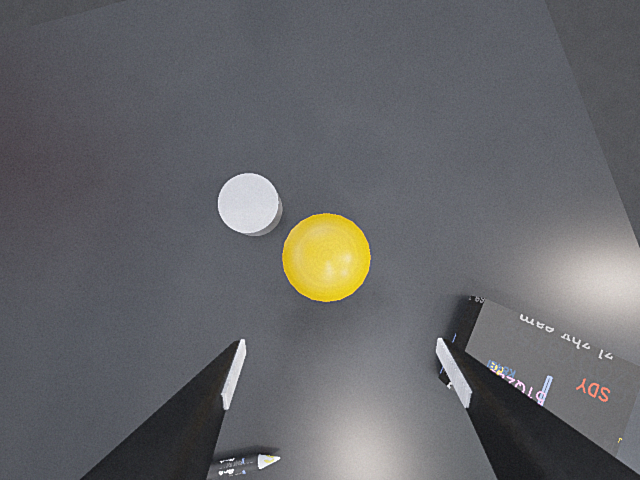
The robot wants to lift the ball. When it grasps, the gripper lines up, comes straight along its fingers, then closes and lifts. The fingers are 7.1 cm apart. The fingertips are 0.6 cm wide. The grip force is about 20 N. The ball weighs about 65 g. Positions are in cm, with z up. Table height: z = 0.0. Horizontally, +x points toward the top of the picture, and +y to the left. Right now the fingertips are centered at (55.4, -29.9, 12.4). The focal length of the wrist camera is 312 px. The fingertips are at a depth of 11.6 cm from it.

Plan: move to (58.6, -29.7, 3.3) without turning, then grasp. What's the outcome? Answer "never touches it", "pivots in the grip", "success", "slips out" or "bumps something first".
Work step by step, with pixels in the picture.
Open fingertips: (275, 262) and (380, 261)
Their height above the table: 3.3 cm
Way in: clear.
The fingers overlap it by 2.5 cm from their tips.
Width at the pads: 5.7 cm
Once gripped, the pads press on it about 15° from head-on.
Weight: about 65 g
Center of mass: (326, 257)
The pads can hold that.
Answer: success

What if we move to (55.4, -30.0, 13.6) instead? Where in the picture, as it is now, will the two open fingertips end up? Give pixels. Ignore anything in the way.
(239, 355) and (452, 354)

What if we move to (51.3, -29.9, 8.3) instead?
(263, 411) and (408, 410)

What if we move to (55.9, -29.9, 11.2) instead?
(252, 326) and (425, 325)

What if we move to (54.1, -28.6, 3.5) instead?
(257, 331) and (366, 330)

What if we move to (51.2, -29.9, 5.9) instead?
(271, 392) and (396, 391)

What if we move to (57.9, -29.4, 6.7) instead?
(262, 275) and (389, 274)

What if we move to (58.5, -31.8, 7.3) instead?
(303, 264) and (434, 263)

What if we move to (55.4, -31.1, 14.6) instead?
(267, 365) and (504, 363)
